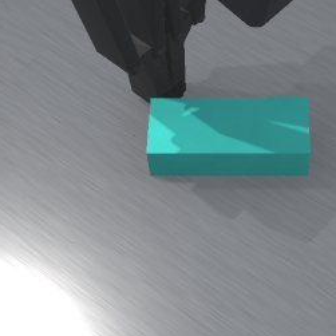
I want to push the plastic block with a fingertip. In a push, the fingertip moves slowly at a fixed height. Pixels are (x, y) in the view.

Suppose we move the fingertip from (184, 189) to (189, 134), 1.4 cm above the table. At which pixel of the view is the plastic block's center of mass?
(229, 136)

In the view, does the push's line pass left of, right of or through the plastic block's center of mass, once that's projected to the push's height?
Left of it

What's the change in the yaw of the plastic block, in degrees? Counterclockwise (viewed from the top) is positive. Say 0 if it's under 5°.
-34
